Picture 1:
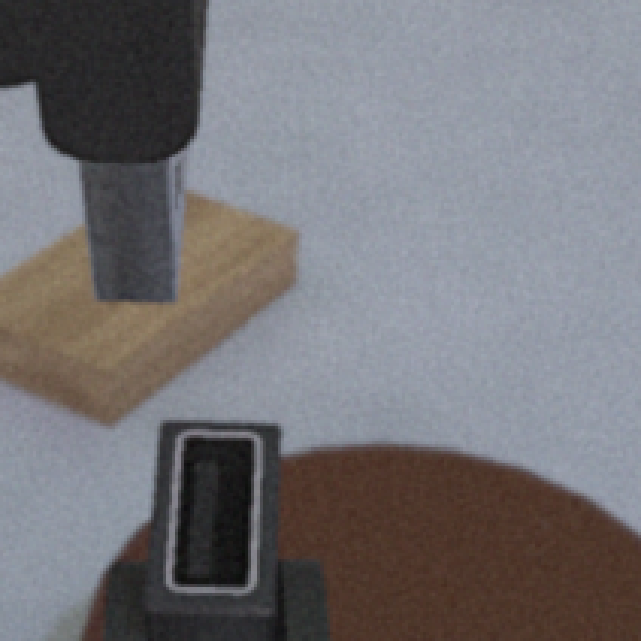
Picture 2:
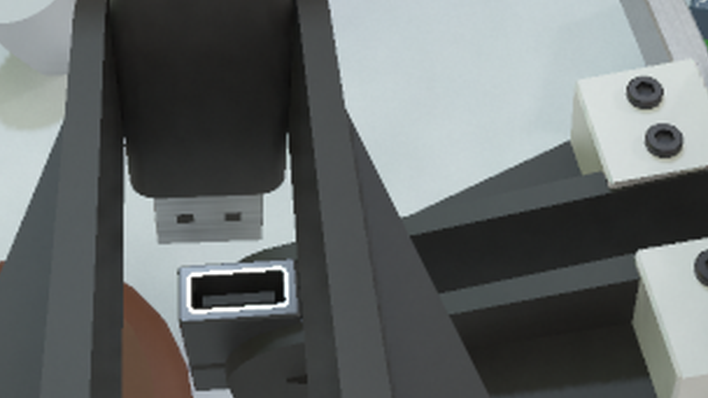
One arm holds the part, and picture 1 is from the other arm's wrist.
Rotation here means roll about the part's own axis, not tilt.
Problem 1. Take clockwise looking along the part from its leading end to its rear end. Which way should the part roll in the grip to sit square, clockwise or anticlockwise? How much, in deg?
0°
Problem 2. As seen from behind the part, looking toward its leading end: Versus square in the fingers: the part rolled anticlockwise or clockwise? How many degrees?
0°
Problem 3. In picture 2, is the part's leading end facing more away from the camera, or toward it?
away
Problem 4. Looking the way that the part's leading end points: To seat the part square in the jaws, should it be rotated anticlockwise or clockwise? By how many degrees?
0°
